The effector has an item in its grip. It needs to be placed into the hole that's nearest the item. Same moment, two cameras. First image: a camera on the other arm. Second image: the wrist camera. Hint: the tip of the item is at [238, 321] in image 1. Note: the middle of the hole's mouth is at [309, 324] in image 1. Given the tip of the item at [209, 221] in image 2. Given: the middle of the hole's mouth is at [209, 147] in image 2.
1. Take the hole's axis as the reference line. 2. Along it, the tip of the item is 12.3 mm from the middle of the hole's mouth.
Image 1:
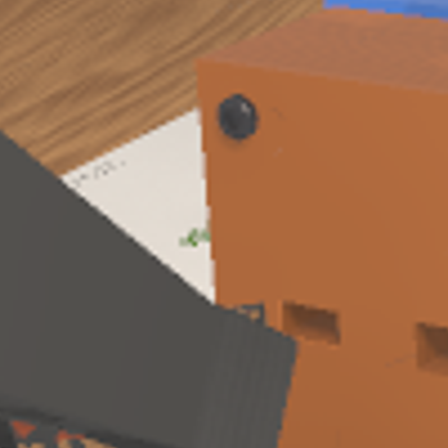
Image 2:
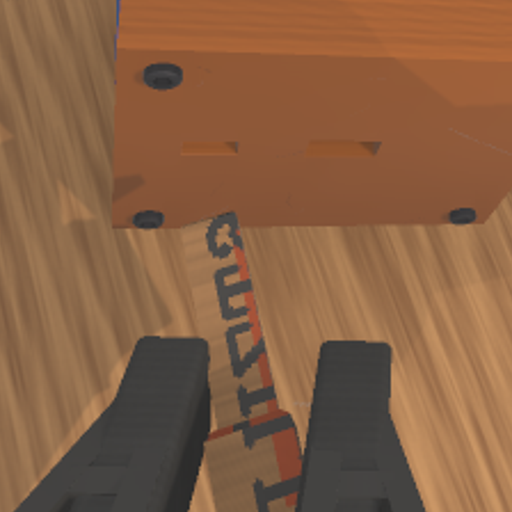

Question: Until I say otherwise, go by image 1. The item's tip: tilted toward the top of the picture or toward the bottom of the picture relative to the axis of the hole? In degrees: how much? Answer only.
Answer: Up, 6°

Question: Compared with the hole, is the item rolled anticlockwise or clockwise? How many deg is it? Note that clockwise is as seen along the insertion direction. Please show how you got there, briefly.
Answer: Across its tip, its midline runs from [234, 305] to [243, 337]
Matched to the hole, that would run from [237, 305] to [239, 337]
So it's rolled about 13° anticlockwise
Answer: Anticlockwise, 13°

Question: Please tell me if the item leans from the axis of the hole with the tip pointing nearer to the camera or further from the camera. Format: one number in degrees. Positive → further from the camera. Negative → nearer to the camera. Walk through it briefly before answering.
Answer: Tip at [238, 321]
30 mm back along its center line: [104, 433]
If it were straight, that would be at [46, 426]
The difference has a component of 40.4 px nearer to the camera
At about 7.39 px/mm, that's 40.4 / 7.39 = 5.5 mm
Its back end leans asin(5.5 / 30) = 11° that way, so its tip points further from the camera
Answer: 11

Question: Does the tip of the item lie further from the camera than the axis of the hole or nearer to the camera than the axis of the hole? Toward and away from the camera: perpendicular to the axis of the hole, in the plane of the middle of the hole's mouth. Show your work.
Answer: Image 1: tip at [238, 321], hole at [309, 324]
Image 2: tip at [209, 221], hole at [209, 147]
Let g be the gap along the axis, d the offset away from image 1's camera, and s the offset downward in image 1
s ≈ -3.9 mm
In image 1 it looks 6.2 mm out along the axis: 0.66 g + 0.76 d + 0.01 s = 6.2
In image 2 it looks 0.2 mm across the axis (right is positive): -0.88 d + 0.48 s = 0.2
Solving: g = 12.2 mm, d = -2.4 mm
Answer: Nearer

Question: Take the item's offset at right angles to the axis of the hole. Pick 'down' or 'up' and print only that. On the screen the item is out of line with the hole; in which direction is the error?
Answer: up

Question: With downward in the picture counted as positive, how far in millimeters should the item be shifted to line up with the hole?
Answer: +3.9 mm
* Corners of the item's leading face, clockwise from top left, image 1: [204, 309], [264, 301], [273, 334], [213, 341]
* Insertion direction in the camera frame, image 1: [0.50, -0.40, 0.77]
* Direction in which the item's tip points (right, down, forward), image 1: [0.30, -0.43, 0.85]
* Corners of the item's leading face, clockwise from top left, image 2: [179, 225], [234, 209], [237, 217], [183, 233]
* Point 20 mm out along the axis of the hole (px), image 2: [205, 292]
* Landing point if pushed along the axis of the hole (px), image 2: [211, 134]
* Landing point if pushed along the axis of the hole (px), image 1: [306, 284]
